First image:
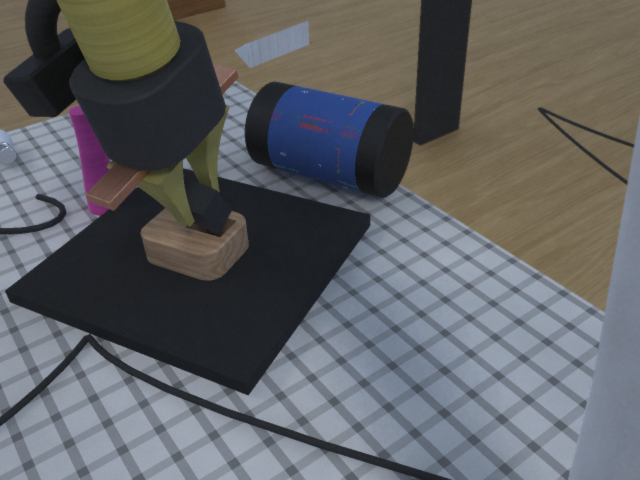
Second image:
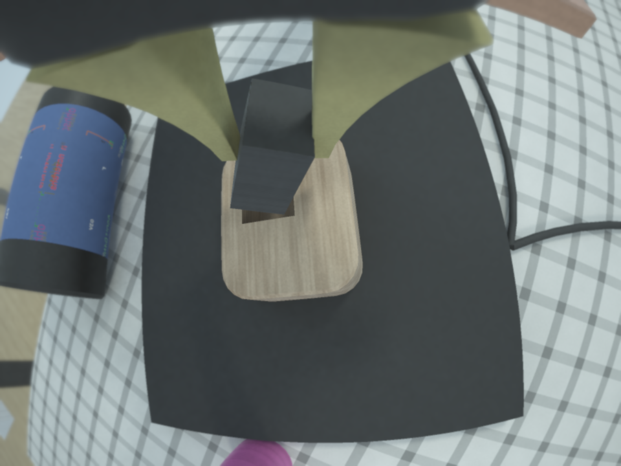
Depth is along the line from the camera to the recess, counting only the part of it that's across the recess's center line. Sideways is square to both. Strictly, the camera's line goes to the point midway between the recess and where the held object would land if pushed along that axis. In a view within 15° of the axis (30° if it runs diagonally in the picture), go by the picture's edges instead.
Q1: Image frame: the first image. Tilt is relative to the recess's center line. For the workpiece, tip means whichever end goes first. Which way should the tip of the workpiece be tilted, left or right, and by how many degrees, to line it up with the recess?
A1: Left, 14 degrees

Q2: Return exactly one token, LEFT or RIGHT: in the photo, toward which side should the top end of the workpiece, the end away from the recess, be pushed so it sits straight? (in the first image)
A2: RIGHT

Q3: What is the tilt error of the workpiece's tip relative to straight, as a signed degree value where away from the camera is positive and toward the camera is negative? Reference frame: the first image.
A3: +30°

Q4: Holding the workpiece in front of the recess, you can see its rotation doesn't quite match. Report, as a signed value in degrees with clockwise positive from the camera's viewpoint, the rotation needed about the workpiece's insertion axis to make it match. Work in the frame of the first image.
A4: -4 degrees

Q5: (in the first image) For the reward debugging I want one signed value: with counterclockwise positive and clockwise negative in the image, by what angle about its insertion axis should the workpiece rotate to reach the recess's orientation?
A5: 4°

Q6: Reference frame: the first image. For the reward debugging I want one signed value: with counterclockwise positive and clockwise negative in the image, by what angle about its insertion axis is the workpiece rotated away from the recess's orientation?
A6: -4°
